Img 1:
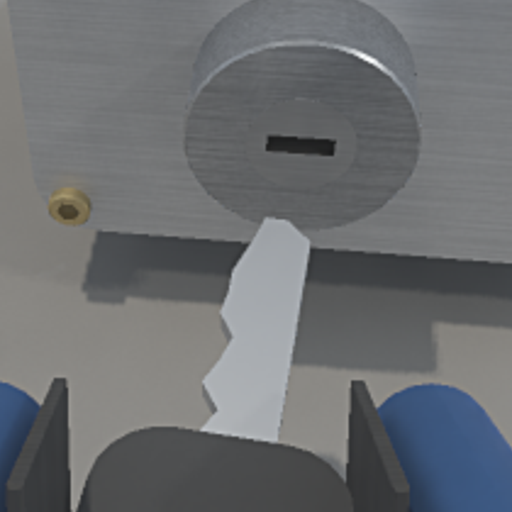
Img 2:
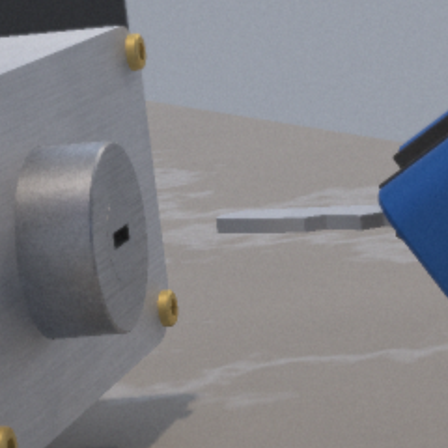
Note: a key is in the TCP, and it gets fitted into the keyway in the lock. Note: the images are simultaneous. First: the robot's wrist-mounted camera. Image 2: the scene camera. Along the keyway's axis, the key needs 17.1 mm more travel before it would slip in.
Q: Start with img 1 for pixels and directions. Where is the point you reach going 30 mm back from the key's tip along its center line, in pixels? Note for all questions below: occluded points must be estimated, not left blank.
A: (232, 440)
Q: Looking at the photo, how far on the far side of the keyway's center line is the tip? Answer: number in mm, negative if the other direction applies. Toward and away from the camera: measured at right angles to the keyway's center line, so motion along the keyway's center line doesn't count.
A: -1
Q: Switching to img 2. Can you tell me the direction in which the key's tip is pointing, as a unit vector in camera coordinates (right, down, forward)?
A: [-0.96, 0.05, 0.26]
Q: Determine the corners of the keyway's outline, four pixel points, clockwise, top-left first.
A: (112, 233), (127, 223), (129, 239), (114, 250)
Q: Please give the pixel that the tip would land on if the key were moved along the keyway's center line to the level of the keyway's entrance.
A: (115, 232)
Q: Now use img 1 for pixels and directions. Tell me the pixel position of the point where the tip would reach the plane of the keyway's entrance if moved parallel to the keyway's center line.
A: (282, 137)
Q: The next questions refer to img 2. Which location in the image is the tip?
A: (219, 223)
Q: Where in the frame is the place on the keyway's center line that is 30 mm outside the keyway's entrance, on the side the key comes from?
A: (302, 221)
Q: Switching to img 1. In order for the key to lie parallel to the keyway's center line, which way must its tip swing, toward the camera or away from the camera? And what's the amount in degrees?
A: away, 1 degree
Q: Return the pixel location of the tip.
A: (275, 226)
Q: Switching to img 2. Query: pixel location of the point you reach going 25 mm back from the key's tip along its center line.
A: (370, 217)
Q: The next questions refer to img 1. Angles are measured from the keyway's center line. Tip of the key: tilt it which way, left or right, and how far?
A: 5° to the left
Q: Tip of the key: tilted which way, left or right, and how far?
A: 5° to the right
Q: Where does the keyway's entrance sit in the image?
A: (300, 145)
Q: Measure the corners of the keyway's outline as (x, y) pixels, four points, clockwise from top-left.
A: (267, 134), (336, 139), (333, 156), (265, 151)
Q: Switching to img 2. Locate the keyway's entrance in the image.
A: (121, 236)
